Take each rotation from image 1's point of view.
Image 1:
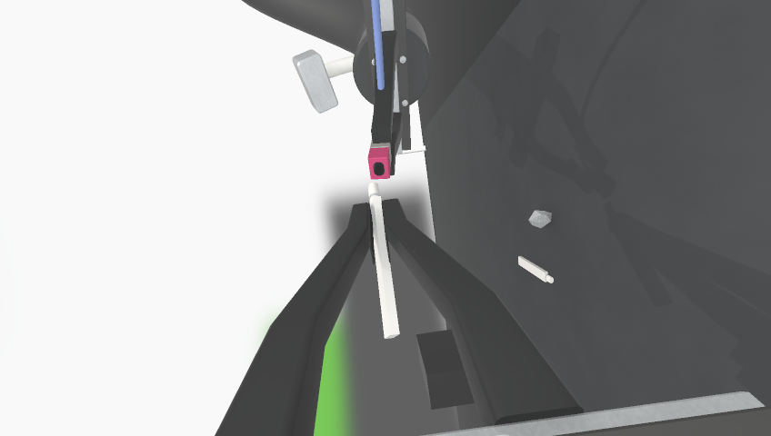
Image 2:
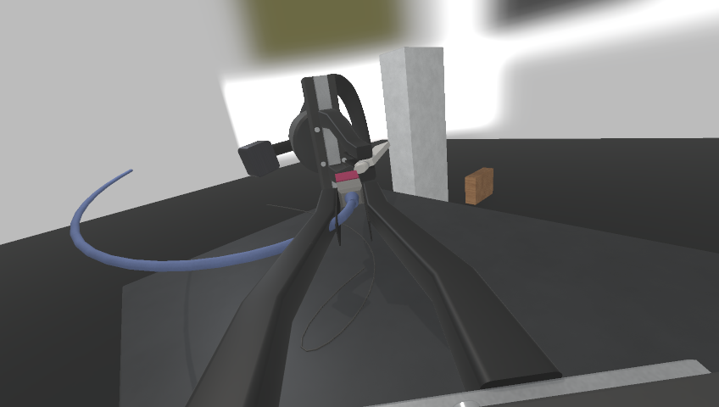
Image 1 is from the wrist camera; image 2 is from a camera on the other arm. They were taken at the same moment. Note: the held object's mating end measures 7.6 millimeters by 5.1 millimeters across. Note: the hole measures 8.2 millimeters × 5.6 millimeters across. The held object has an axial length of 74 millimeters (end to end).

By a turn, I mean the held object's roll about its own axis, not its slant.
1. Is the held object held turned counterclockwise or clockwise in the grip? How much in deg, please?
14.4 degrees clockwise
